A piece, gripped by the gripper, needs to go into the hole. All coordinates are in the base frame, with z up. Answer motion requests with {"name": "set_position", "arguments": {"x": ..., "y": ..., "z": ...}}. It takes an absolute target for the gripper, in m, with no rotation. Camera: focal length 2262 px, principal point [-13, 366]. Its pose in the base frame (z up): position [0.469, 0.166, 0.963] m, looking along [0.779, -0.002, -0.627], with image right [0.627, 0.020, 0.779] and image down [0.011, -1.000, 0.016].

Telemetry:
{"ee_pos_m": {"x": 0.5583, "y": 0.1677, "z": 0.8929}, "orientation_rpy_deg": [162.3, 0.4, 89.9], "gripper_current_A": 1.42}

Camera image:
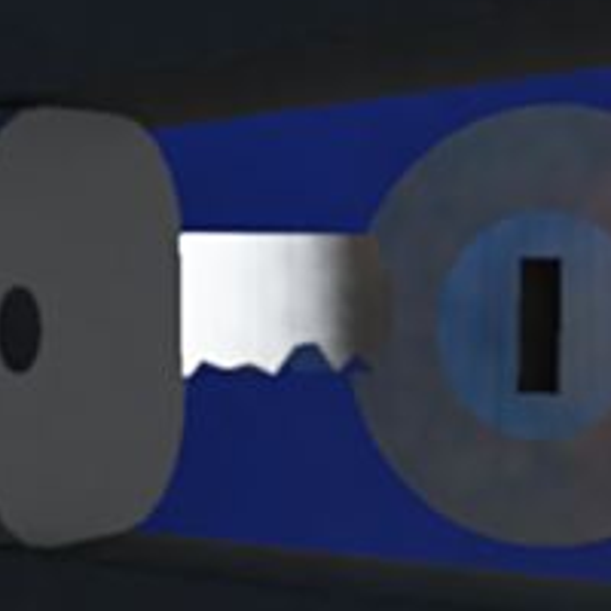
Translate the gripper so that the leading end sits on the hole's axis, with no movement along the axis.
{"name": "set_position", "arguments": {"x": 0.5583, "y": 0.1668, "z": 0.8990}}
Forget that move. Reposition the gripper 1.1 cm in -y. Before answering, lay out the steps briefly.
Now at {"x": 0.5583, "y": 0.1677, "z": 0.8929}
Move by {"x": 0.0000, "y": -0.0110, "z": 0.0000}
x: 0.5583 + 0.0000 = 0.5583
y: 0.1677 - 0.0110 = 0.1567
z: 0.8929 + 0.0000 = 0.8929
Answer: {"name": "set_position", "arguments": {"x": 0.5583, "y": 0.1567, "z": 0.8929}}
